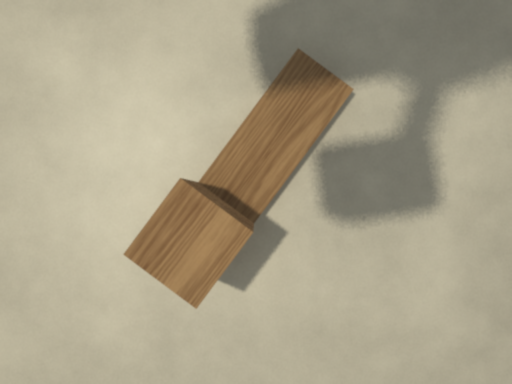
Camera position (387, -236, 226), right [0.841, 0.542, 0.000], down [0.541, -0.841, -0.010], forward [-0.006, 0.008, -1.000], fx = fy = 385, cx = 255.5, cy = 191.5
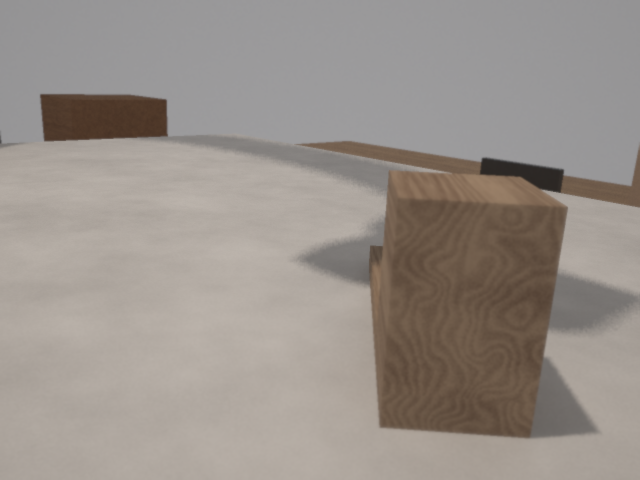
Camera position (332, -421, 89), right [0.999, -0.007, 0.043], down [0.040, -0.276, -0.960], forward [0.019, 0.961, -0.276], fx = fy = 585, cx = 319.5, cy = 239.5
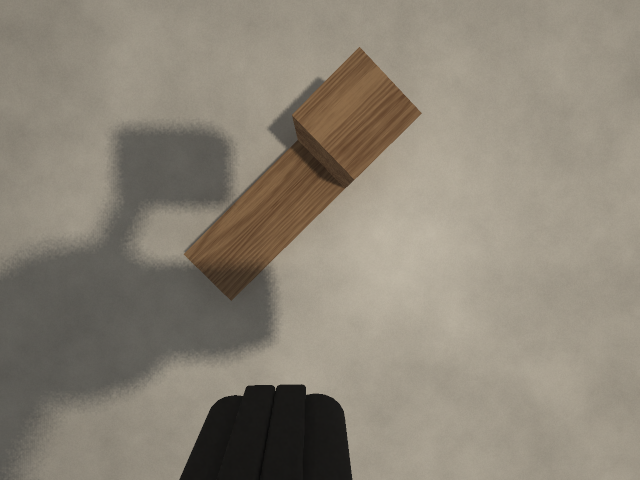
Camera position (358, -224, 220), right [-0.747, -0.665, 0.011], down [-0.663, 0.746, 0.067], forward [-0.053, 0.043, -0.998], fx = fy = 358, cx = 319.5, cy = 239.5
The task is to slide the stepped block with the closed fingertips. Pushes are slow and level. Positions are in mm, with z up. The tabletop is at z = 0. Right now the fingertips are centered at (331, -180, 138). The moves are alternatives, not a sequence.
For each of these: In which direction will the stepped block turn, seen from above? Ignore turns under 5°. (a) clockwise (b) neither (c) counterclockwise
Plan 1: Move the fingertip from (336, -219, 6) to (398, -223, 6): a
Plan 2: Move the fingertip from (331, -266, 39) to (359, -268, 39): c
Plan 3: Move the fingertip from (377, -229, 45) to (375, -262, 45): b
